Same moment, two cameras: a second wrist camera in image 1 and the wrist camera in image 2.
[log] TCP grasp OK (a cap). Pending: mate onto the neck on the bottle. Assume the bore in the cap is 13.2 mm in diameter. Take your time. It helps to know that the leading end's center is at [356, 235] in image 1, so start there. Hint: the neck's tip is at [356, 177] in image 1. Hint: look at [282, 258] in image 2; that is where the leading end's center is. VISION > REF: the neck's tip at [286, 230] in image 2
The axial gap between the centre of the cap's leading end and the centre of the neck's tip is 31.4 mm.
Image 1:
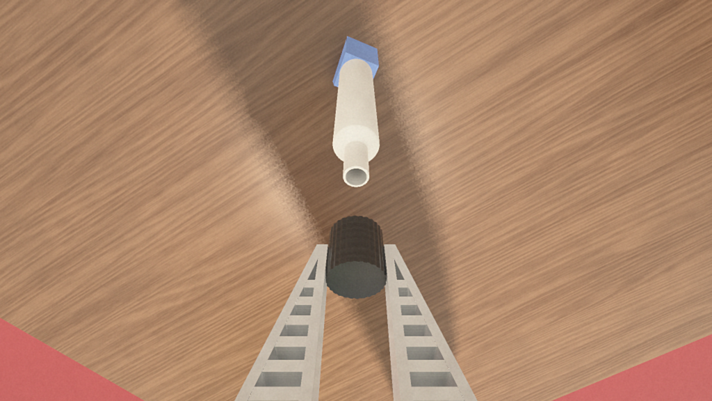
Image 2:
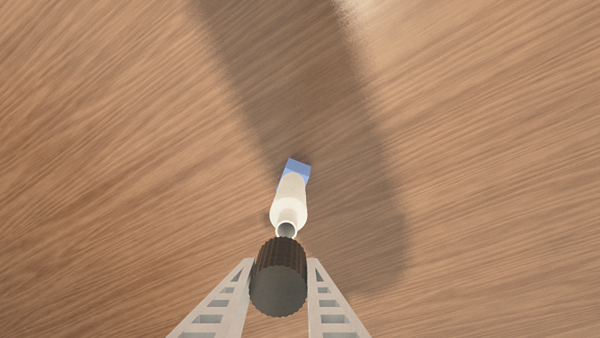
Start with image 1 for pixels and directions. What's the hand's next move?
Tilt the cap's rear end 3.1° farther from the camera, pivoting on its leading end. Move the cap 1.4 mm closer to the camera. Then guide it straight on.
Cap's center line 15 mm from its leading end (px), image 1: [356, 269]
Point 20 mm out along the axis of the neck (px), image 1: [356, 209]
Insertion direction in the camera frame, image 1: [0.00, -0.67, 0.74]
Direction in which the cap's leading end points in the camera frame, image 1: [0.00, -0.63, 0.78]
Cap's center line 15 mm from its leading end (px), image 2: [279, 282]
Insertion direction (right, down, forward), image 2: [0.00, -0.15, 0.99]
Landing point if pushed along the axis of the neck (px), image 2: [286, 228]
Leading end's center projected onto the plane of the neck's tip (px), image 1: [356, 179]
